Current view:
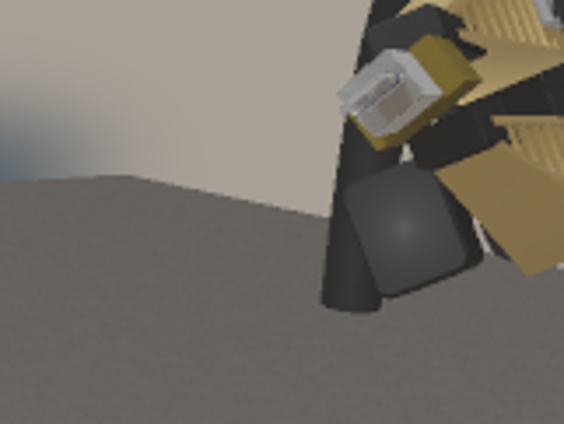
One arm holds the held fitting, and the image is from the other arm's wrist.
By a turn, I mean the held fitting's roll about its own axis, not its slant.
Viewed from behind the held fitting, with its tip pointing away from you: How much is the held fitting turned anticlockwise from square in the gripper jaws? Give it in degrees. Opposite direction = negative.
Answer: -17
